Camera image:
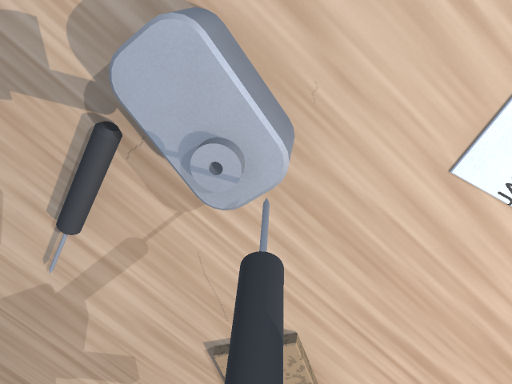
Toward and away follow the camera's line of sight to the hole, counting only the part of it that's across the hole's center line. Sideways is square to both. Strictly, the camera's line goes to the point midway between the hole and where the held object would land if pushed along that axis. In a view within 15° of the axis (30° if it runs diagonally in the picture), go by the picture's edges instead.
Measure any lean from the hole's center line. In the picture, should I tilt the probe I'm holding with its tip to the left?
No
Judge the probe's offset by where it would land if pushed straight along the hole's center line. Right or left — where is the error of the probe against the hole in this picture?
Right
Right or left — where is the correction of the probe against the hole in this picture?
Left
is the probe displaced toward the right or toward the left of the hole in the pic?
toward the right
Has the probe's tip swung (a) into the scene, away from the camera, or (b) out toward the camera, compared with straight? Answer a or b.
b
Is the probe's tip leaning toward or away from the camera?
It's leaning toward the camera.
